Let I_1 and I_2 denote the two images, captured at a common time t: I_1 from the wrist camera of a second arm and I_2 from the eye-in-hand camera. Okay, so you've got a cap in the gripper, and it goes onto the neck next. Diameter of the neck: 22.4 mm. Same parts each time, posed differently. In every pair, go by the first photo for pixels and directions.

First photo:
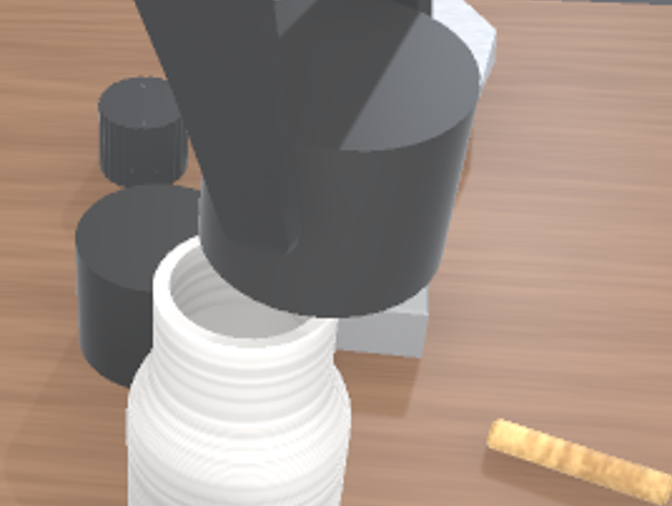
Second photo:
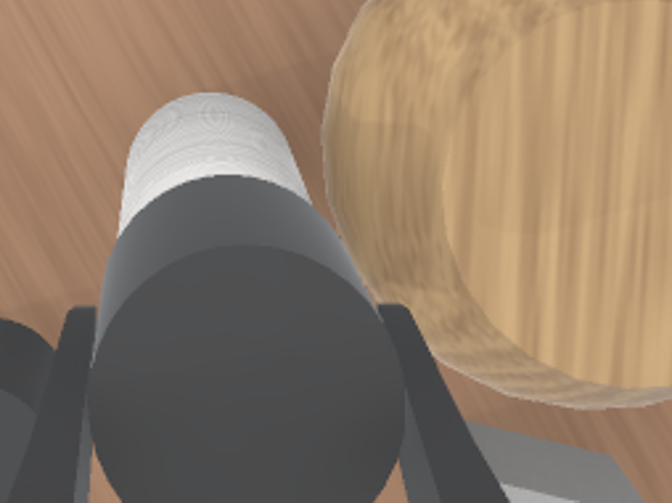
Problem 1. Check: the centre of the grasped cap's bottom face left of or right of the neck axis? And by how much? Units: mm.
Right, 8 mm

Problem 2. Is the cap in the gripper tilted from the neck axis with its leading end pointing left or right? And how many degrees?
Left, 2°

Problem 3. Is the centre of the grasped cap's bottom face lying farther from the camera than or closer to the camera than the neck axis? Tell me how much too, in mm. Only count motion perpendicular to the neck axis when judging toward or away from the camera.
Closer, 3 mm
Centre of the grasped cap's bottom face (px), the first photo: (319, 234)

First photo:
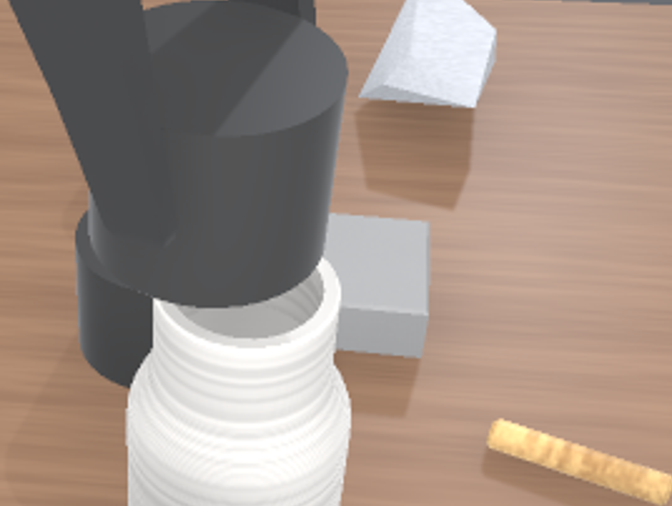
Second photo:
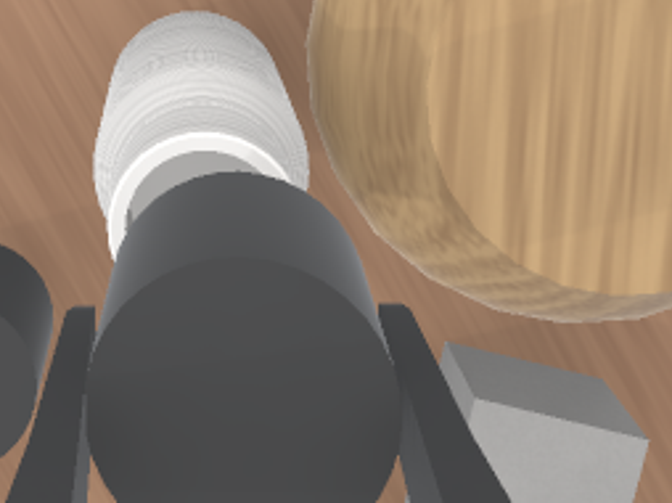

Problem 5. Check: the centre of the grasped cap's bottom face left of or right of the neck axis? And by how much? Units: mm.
Left, 5 mm

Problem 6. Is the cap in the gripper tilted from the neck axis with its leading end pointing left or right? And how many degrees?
Left, 1°

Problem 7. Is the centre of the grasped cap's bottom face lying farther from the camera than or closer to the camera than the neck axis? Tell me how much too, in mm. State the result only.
Closer, 1 mm
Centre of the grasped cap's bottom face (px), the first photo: (206, 233)

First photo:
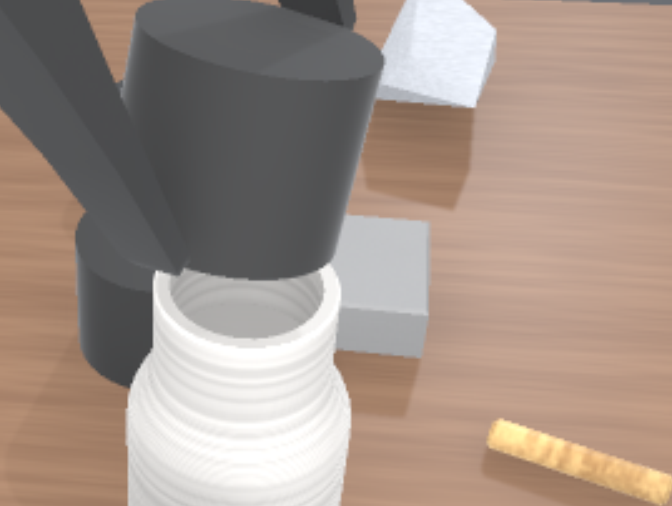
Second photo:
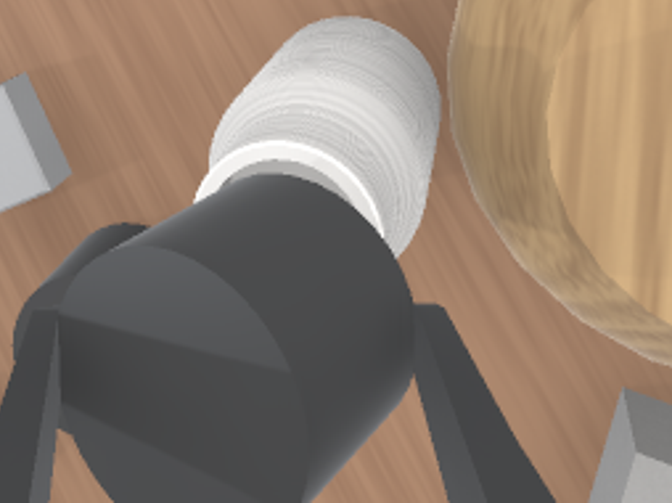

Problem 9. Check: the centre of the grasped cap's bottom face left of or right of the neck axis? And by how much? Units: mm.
Left, 4 mm

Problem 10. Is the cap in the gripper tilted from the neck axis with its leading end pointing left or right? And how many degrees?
Left, 9°

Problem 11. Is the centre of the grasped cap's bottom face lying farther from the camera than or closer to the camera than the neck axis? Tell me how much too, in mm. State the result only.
Closer, 1 mm
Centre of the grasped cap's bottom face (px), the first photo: (218, 226)

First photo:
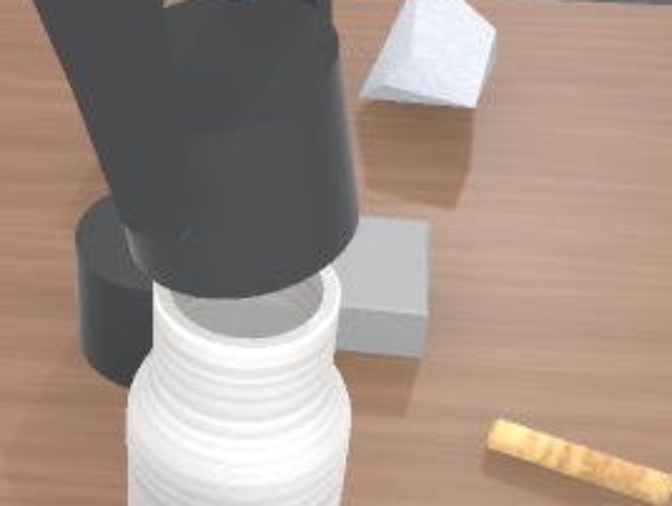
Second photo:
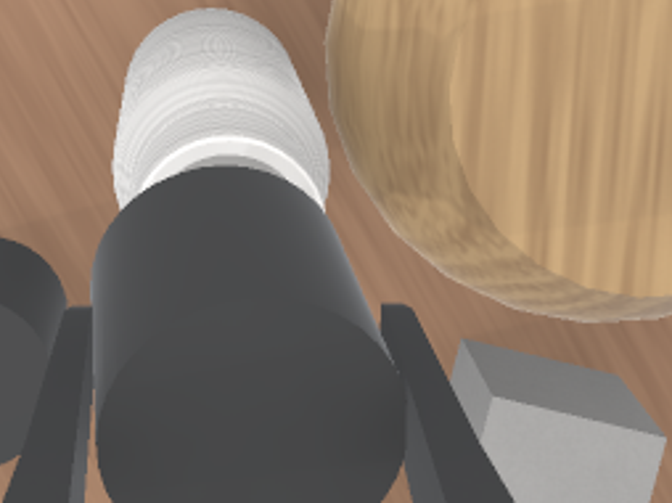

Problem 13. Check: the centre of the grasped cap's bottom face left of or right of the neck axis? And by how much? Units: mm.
Left, 1 mm

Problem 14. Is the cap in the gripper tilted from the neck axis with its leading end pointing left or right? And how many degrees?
Right, 11°

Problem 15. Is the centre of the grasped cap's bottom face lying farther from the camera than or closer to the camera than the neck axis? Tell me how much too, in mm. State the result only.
Farther, 2 mm
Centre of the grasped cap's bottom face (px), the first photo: (242, 222)

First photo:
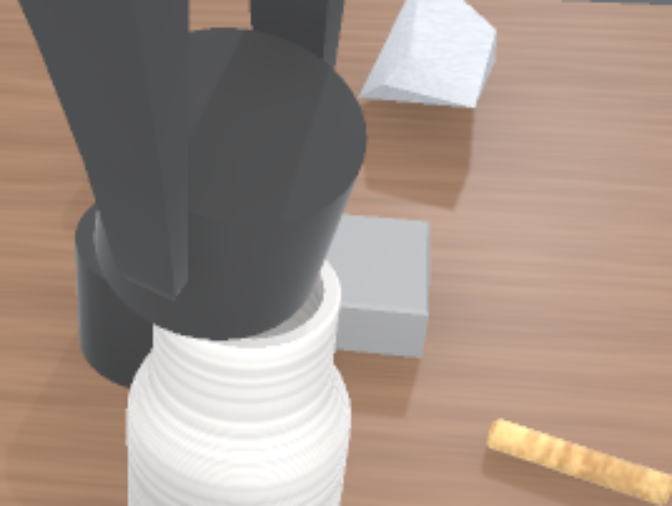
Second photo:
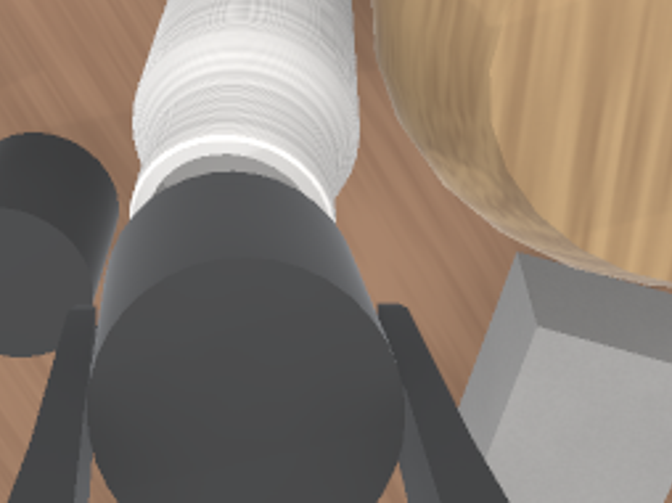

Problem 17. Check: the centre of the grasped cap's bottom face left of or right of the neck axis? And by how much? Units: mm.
Left, 5 mm

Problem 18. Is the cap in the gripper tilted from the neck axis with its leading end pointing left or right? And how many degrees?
Left, 8°

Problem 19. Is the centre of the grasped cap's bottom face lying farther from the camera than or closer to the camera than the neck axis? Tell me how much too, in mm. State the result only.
Farther, 2 mm
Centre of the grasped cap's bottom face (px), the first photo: (207, 244)
